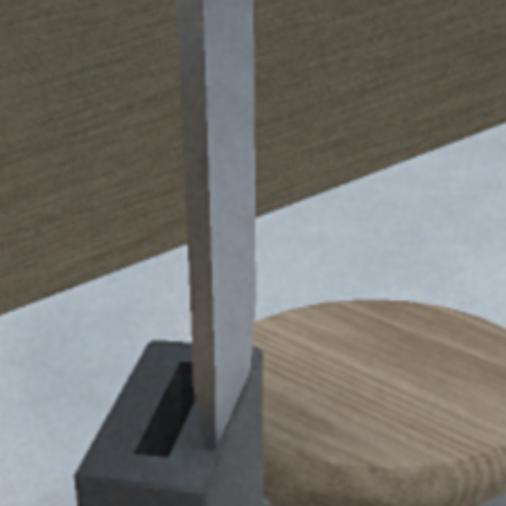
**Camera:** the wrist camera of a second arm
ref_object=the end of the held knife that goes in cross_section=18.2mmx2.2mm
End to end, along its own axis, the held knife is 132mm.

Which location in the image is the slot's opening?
(174, 406)

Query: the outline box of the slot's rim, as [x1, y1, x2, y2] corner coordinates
[132, 361, 212, 457]

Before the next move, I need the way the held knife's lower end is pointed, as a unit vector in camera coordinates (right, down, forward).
[0.07, 0.80, 0.59]

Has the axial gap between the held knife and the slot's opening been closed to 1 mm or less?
Yes

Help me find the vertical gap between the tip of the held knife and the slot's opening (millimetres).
0.3 mm

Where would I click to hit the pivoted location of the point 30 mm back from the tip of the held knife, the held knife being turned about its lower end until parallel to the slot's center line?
(222, 126)

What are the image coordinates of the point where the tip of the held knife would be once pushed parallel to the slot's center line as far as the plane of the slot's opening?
(228, 410)

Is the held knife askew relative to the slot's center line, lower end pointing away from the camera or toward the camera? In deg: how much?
Away, 1°

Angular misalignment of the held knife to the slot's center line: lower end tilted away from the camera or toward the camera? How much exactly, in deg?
Away, 1°

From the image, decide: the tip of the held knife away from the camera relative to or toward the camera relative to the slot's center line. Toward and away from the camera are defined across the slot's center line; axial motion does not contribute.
Toward

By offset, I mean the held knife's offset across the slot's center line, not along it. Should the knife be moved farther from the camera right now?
Yes

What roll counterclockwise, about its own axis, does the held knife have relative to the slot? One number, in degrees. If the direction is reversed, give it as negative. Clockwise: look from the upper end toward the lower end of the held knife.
-1

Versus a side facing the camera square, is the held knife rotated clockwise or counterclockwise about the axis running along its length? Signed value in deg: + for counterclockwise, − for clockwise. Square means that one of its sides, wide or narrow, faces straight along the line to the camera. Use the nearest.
-14
